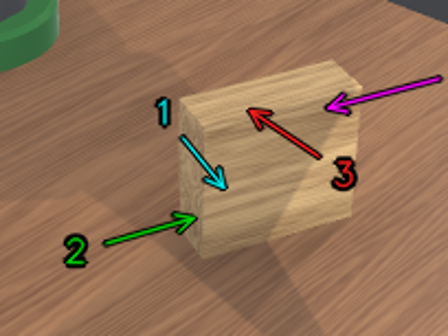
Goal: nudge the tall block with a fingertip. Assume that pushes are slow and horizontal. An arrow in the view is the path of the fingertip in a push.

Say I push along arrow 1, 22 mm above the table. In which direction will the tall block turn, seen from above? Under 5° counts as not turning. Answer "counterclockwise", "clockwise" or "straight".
counterclockwise

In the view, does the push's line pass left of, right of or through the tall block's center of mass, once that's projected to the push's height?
Left of it

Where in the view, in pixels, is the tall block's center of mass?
(268, 159)
